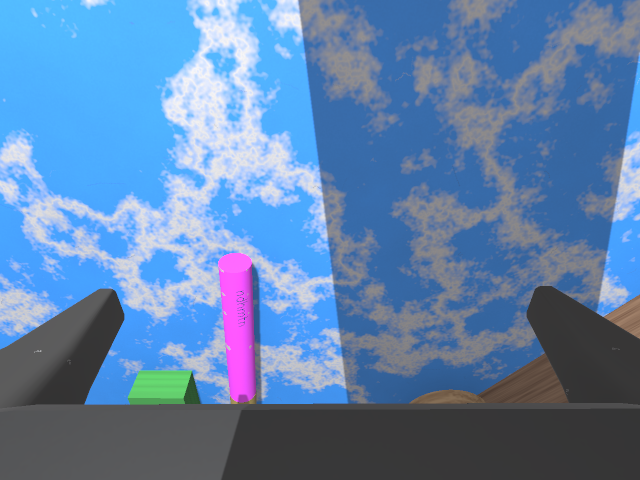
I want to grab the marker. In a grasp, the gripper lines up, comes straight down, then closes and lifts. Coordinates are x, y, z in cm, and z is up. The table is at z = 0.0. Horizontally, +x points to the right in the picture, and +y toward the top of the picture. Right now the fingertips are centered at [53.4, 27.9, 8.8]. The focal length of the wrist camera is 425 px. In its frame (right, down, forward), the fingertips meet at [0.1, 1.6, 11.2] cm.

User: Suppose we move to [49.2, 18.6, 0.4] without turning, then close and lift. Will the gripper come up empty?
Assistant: No

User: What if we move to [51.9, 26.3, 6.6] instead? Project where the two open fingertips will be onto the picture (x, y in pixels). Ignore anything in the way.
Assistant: [115, 294] and [442, 292]

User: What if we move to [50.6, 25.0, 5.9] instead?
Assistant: [96, 307] and [395, 305]
